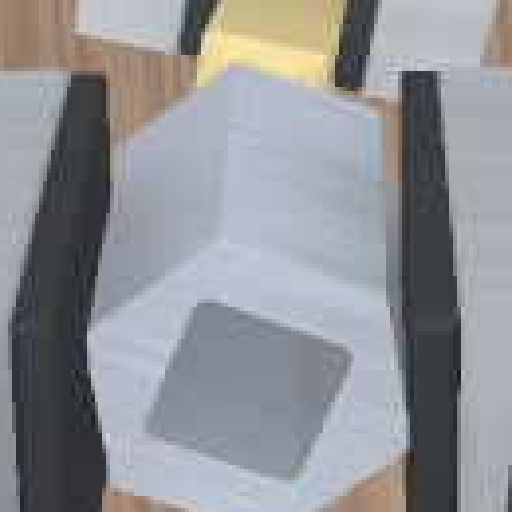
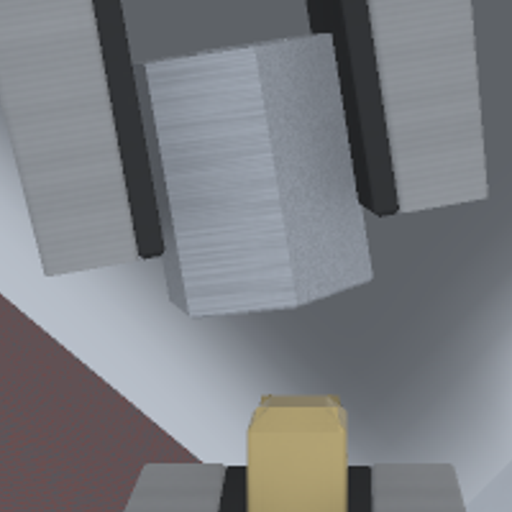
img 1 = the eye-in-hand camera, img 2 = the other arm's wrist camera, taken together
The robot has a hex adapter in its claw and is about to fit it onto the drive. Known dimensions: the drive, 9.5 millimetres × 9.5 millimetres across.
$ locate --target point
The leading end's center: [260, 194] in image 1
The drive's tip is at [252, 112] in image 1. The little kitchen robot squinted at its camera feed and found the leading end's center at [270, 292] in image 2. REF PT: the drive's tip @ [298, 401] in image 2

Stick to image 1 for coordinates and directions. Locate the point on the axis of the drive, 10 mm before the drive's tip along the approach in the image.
[224, 181]
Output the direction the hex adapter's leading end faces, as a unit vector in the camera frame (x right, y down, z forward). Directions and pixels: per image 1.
[-0.01, -0.30, 0.95]
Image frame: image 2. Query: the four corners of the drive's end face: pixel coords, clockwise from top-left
[261, 393], [338, 393], [337, 409], [256, 409]
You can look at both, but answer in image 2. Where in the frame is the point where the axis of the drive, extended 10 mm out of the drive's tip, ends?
[298, 299]
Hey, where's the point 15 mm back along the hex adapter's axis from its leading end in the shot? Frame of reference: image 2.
[244, 140]
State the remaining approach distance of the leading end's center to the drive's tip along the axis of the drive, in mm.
10.7 mm
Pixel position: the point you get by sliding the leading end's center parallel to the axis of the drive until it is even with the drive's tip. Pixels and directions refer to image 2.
[270, 401]
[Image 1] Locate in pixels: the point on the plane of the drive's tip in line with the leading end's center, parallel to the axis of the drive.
[289, 119]
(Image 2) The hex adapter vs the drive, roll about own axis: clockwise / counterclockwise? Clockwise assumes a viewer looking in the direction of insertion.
Clockwise
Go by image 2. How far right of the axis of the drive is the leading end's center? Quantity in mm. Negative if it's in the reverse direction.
-2.7
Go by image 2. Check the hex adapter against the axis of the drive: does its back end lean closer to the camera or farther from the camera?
Closer
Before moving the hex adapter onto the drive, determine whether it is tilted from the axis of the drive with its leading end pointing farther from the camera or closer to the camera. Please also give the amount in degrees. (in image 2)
3 degrees farther
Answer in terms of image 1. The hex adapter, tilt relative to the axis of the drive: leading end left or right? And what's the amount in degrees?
8 degrees left
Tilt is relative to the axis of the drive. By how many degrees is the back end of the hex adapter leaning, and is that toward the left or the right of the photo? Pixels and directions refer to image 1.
8°, toward the right.
